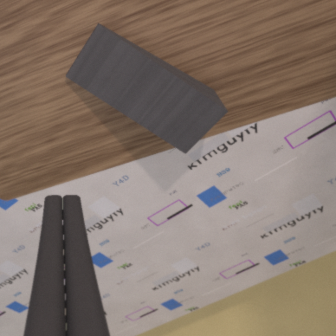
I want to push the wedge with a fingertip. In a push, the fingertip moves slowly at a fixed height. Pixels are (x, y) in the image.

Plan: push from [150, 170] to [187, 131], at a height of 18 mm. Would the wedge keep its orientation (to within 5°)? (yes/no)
no
